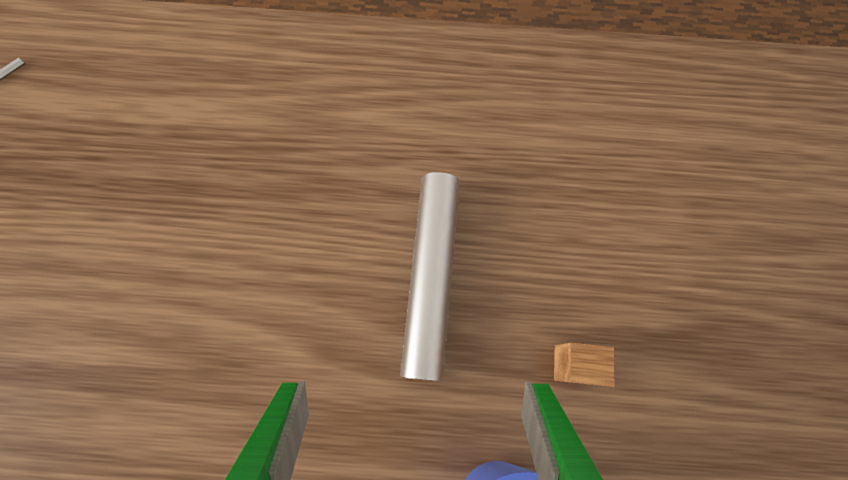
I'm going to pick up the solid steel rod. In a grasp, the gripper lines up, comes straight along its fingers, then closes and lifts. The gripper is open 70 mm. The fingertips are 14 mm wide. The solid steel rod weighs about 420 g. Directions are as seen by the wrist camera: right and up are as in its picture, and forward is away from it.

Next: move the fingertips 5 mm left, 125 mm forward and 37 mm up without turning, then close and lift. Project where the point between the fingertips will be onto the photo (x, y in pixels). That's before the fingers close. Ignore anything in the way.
[410, 263]

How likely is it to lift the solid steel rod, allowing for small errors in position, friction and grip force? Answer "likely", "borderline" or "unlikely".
likely
